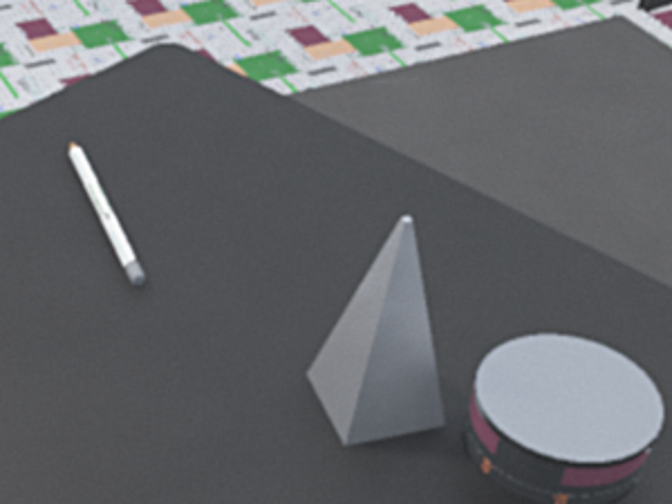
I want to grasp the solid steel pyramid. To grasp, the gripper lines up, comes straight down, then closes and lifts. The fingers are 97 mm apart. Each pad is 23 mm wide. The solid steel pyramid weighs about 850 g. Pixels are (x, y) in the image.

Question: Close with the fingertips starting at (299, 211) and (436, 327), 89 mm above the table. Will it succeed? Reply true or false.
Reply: false
